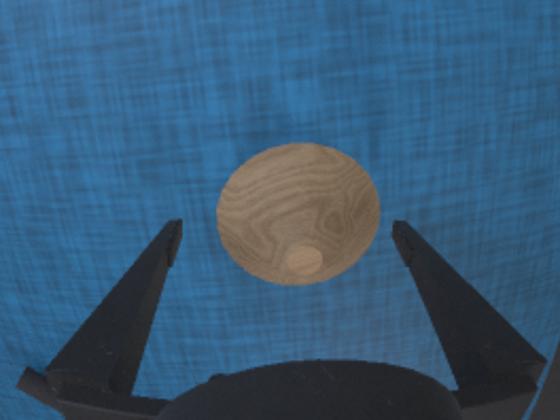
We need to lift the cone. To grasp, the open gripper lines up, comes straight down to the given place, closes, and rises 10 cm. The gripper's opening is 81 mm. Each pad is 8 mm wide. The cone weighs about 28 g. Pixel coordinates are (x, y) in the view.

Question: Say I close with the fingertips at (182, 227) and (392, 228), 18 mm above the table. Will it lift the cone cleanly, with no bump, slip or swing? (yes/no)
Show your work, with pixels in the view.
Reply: Way in: clear.
The fingers overlap it by 13 mm from their tips.
They meet a corner or a slope.
That's too steep for friction to hold.
Answer: no
